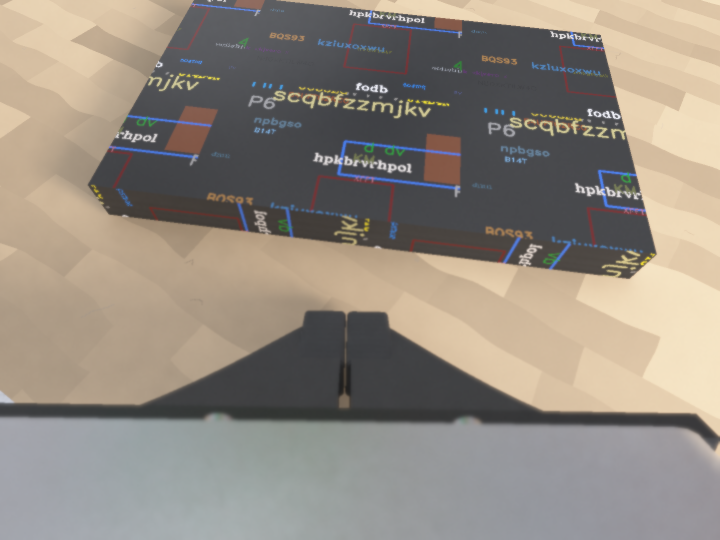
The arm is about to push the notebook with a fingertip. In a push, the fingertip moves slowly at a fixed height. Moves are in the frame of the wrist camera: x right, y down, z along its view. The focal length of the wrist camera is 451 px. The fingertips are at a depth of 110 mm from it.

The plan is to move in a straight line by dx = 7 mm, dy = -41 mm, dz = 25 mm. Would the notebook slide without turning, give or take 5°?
Yes

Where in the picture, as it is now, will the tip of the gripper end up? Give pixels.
(371, 180)

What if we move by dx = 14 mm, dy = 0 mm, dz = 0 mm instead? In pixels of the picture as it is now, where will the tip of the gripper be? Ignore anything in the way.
(401, 326)

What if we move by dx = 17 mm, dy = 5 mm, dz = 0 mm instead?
(414, 348)

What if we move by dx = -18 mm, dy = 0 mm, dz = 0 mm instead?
(270, 326)
